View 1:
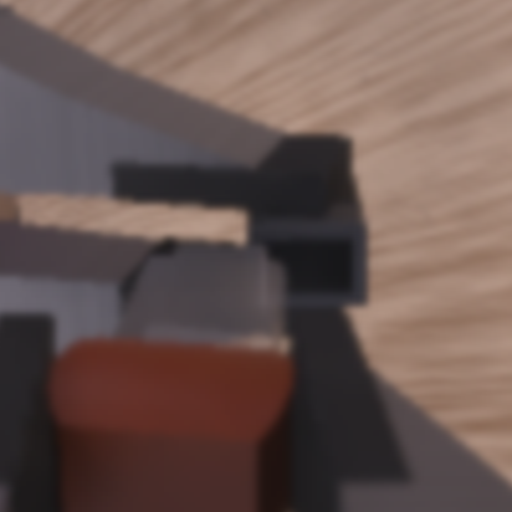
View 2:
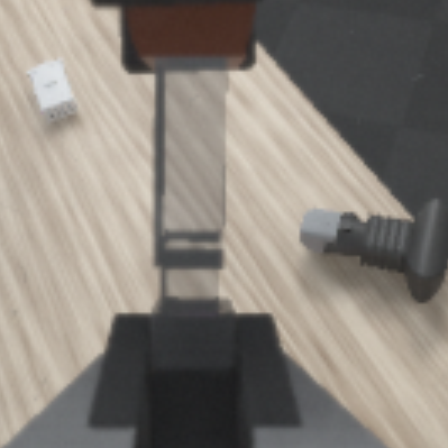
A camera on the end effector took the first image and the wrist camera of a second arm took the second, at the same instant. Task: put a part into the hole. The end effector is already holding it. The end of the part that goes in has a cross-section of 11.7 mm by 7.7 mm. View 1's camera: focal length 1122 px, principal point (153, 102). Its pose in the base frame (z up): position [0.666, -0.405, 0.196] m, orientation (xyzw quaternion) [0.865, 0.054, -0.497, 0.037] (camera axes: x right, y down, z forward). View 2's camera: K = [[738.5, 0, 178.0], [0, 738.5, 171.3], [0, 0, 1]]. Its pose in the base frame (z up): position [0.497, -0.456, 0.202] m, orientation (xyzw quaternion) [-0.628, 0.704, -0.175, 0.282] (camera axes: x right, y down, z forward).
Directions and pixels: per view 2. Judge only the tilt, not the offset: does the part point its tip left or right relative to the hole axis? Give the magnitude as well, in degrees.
1° left

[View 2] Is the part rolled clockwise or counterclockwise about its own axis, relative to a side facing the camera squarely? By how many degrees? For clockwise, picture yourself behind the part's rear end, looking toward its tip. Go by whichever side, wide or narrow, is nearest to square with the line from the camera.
2° clockwise

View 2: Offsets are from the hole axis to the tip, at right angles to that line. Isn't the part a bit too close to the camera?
Yes

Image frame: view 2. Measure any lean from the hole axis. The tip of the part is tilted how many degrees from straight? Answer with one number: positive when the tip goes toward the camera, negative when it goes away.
-5°

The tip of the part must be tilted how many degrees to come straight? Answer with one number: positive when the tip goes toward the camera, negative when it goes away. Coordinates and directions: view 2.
+5°

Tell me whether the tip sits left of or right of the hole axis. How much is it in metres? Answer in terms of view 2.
0.0004 m left

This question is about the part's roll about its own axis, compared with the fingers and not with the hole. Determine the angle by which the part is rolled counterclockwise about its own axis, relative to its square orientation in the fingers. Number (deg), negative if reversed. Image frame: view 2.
0

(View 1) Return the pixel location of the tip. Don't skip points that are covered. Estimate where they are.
(222, 269)

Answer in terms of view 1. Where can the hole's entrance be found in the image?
(307, 267)

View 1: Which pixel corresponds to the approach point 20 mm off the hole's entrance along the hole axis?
(314, 333)

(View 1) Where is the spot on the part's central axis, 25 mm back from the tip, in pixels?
(196, 360)

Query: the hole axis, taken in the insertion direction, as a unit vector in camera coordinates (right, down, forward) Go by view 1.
[0.09, -0.25, 0.96]

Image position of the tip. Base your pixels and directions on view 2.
(190, 306)

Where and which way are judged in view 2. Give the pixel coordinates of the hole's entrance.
(193, 304)

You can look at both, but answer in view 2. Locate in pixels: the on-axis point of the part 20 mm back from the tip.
(192, 159)

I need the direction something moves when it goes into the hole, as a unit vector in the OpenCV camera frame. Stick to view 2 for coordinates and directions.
[0.01, 1.00, -0.04]

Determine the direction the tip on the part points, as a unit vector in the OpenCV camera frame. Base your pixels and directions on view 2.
[-0.01, 1.00, 0.05]

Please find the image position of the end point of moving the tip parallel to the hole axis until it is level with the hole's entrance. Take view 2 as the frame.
(190, 316)

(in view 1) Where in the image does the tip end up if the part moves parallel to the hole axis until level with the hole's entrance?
(223, 265)

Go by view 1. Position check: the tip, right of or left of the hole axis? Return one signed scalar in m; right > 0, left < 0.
-0.0114

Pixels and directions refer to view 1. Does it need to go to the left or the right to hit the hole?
right
